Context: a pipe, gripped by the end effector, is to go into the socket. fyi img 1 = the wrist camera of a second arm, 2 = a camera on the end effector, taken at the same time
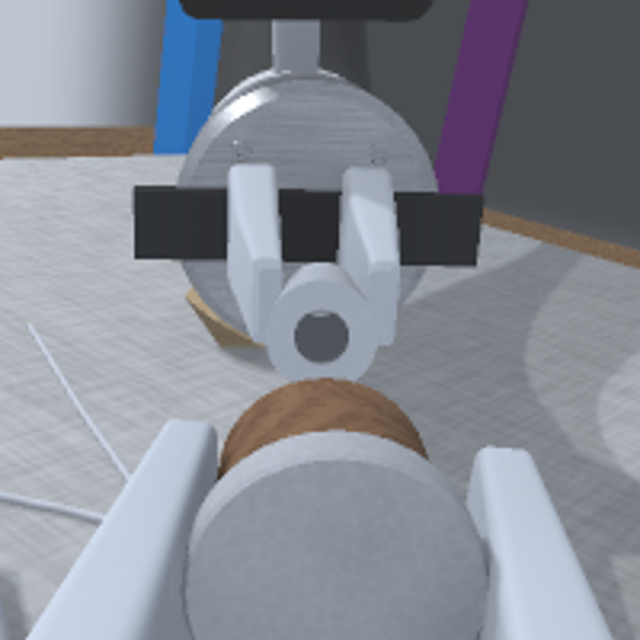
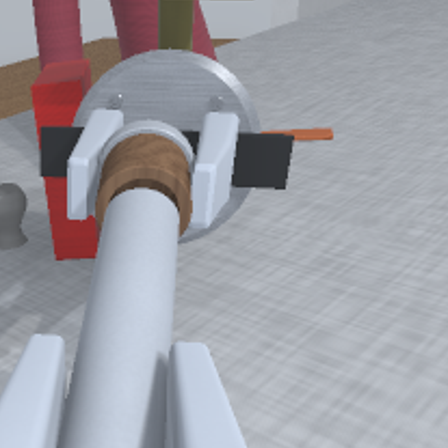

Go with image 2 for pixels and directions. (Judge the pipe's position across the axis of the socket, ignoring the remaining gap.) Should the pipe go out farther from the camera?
Yes
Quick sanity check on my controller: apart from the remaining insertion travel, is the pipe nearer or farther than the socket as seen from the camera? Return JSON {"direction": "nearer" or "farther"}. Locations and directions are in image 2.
{"direction": "nearer"}
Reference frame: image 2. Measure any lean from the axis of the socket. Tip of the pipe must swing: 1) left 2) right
1
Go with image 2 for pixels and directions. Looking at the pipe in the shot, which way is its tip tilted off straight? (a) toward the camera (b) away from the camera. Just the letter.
a
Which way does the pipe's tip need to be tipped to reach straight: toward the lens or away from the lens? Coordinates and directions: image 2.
Away from the lens, by 7°.
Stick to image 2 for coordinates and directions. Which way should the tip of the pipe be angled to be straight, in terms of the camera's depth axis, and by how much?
Away from the camera, 7°
